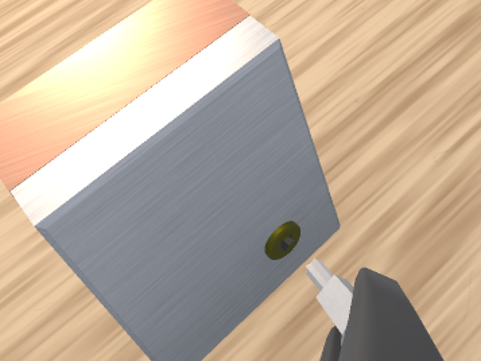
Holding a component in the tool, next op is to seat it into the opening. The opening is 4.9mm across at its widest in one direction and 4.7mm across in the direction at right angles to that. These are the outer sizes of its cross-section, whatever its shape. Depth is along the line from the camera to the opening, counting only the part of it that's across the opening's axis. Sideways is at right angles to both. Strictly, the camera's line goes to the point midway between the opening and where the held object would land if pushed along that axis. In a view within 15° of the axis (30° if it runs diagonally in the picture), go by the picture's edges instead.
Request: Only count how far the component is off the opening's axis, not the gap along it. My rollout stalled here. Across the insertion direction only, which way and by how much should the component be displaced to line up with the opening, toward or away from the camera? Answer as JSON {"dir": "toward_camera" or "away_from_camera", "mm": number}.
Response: {"dir": "away_from_camera", "mm": 3}
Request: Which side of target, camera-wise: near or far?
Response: Near.
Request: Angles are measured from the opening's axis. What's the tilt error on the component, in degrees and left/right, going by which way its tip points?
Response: 4° right
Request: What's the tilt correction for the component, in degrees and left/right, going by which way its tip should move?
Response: 4° left
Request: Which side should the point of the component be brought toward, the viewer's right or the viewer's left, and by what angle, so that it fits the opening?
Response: The viewer's left, 4°
